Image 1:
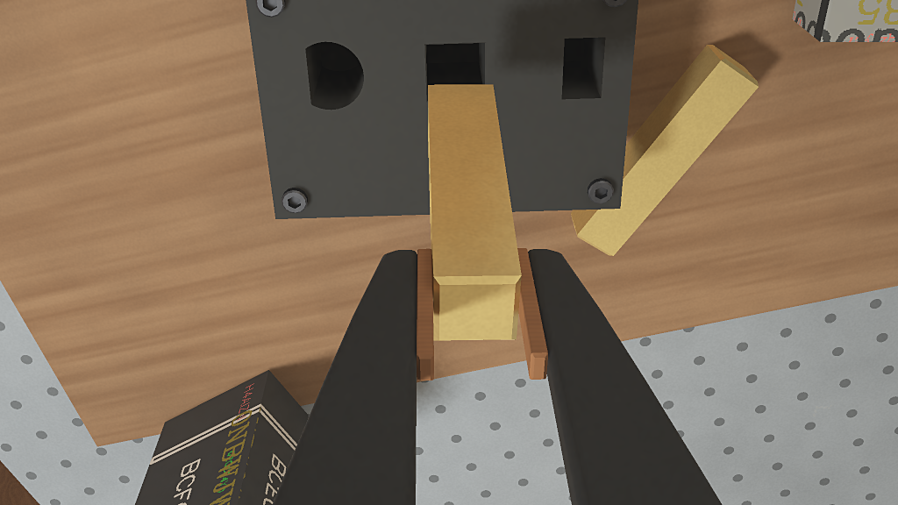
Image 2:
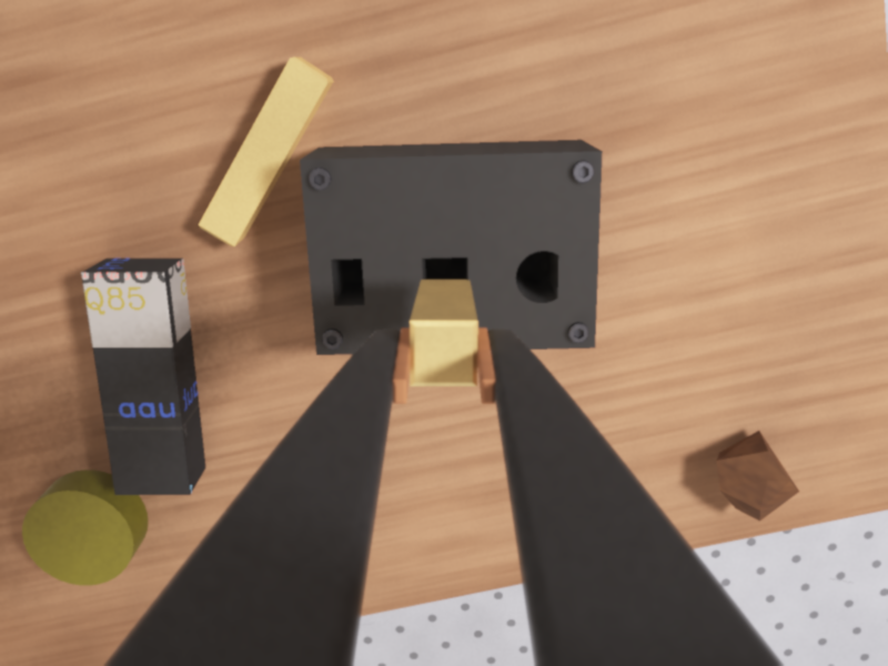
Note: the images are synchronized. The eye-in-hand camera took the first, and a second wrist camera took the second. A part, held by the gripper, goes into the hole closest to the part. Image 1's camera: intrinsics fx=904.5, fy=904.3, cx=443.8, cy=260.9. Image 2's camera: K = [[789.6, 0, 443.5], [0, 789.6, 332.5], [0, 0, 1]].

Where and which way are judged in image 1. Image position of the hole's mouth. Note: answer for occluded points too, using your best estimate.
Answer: (455, 72)
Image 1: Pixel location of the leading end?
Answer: (459, 111)
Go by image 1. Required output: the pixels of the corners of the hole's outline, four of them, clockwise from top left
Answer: (425, 44), (485, 43), (485, 99), (427, 101)
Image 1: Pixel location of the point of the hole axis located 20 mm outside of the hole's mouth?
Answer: (459, 104)
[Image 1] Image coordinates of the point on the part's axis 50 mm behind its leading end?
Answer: (472, 262)
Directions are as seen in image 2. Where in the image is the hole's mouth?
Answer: (445, 279)
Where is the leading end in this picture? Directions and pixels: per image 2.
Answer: (445, 303)
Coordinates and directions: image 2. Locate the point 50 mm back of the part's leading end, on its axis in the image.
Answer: (444, 341)
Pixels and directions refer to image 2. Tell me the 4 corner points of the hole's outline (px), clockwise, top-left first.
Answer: (422, 258), (467, 257), (468, 300), (423, 301)
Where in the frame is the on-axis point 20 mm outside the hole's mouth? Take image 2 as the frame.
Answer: (445, 298)
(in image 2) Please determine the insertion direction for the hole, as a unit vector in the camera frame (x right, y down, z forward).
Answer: [0.00, -0.32, 0.95]
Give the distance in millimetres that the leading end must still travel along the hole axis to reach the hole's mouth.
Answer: 24.1 mm
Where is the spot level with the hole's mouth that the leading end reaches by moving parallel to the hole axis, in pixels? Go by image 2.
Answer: (445, 280)
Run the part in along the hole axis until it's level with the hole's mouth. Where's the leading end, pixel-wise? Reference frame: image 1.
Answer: (455, 72)
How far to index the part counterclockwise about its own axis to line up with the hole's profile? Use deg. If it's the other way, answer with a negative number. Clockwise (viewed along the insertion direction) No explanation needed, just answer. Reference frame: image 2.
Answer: 2
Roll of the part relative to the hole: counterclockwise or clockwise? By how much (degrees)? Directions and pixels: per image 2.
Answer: clockwise, 2°
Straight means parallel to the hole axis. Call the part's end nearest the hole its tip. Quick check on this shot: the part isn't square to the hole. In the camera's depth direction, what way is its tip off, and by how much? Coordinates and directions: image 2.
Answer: Away from the camera, 8°
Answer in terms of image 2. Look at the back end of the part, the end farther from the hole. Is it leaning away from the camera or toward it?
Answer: Toward it
